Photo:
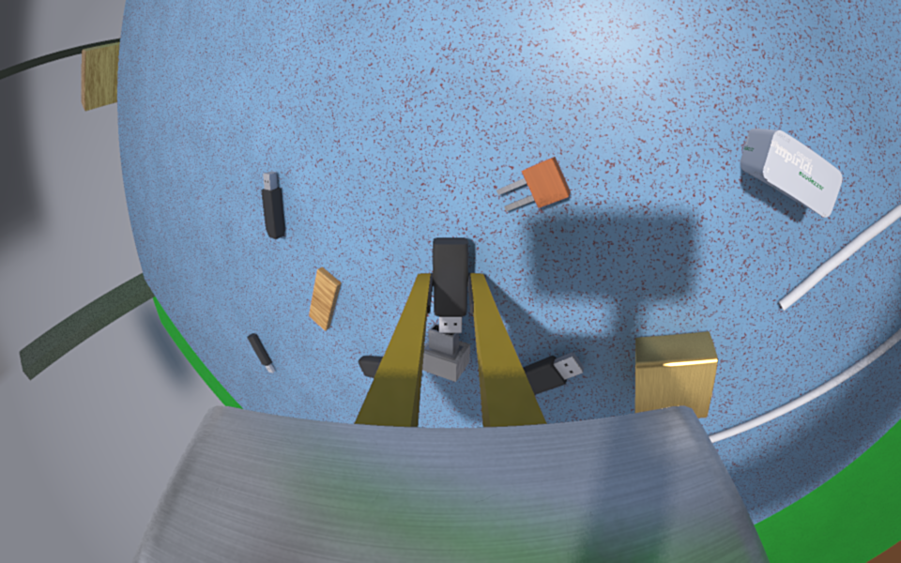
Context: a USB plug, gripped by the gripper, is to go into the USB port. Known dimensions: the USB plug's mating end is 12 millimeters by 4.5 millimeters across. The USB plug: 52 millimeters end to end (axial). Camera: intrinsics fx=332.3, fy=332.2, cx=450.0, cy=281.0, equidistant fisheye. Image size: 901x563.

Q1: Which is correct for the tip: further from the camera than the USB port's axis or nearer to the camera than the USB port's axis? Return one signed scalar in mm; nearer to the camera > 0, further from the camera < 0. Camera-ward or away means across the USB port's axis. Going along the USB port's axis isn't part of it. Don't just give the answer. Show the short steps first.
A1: Tip at (450, 330), USB port at (443, 329)
Gap along the axis ≈ 1.3 mm
Pushed straight in, it lands at (450, 332)
Its miss has a component of 2.5 px nearer to the camera
Scale that way ≈ 1.08 px/mm
Offset = 2.5 / 1.08 = 2.3 mm
Answer: 2.3

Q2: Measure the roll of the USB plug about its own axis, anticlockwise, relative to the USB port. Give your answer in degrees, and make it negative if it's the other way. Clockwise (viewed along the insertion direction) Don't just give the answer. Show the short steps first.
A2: Across its tip, its midline runs from (439, 330) to (461, 330)
Matched to the USB port, that would run from (440, 327) to (460, 333)
So it's rolled about 26° anticlockwise
Answer: 26
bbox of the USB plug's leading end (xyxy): [439, 327, 461, 332]
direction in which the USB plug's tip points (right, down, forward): [0.00, 0.88, 0.48]
